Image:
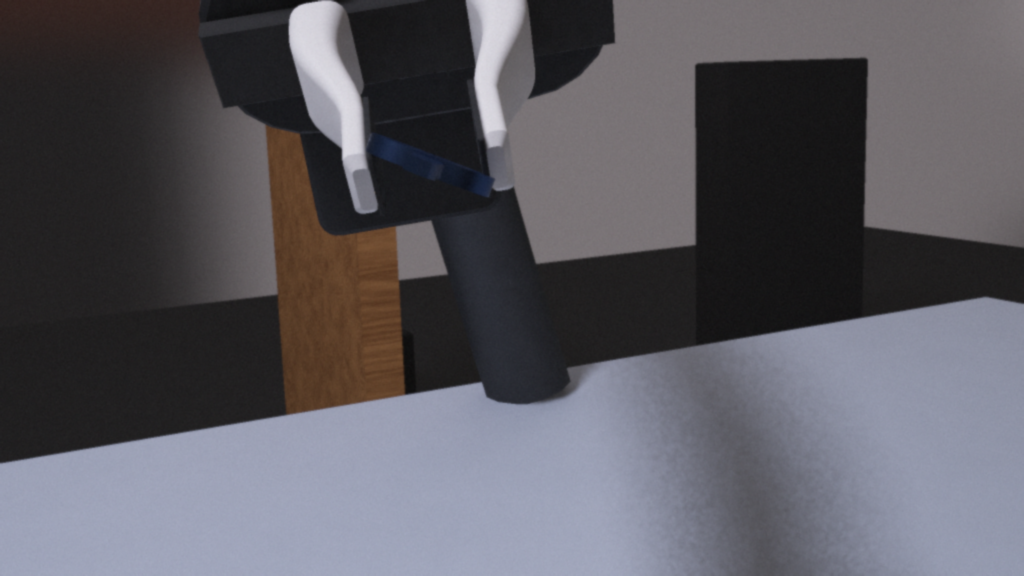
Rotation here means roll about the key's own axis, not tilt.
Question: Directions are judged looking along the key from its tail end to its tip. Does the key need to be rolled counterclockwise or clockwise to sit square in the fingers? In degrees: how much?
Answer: clockwise, 30°
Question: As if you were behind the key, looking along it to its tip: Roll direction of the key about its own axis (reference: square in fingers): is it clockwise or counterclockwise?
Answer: counterclockwise
